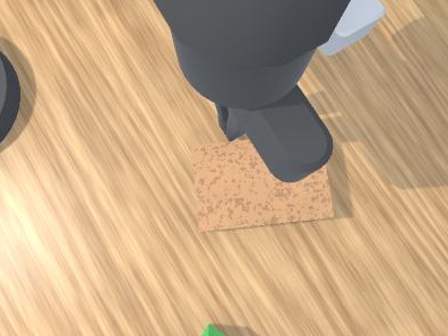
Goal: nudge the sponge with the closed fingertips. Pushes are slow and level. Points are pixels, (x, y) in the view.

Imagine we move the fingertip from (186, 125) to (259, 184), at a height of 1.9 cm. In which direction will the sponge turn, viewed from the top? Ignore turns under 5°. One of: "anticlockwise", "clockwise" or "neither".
anticlockwise
